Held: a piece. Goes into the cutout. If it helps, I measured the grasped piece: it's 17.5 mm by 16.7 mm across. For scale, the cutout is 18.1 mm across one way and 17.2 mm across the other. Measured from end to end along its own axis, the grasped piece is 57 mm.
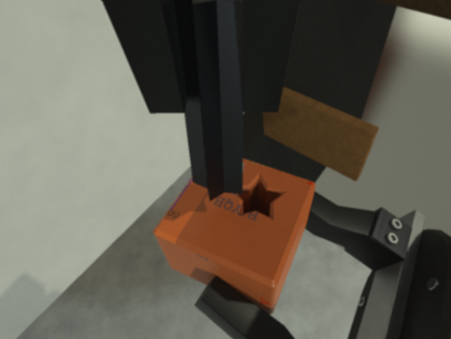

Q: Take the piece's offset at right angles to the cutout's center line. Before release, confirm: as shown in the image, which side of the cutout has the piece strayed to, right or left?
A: Left
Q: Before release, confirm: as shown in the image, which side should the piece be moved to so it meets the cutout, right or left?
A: Right
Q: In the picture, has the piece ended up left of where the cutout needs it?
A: Yes
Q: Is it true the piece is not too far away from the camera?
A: Yes
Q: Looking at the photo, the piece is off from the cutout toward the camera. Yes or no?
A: Yes
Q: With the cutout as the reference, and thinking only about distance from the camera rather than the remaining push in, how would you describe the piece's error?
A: Closer to the camera than the target
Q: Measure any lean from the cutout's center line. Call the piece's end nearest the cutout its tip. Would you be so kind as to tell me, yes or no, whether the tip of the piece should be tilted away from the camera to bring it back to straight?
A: Yes
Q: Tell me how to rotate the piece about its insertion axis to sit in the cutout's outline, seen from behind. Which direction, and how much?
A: Clockwise, 25 degrees
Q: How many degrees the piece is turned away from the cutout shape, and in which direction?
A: 25° counterclockwise
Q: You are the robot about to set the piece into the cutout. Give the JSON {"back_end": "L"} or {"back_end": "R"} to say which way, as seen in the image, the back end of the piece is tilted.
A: {"back_end": "R"}
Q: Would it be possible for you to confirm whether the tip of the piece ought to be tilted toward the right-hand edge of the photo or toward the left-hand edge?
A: It ought to be tilted toward the right-hand edge.
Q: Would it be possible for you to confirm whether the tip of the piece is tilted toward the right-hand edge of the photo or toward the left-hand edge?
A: It is tilted toward the left-hand edge.
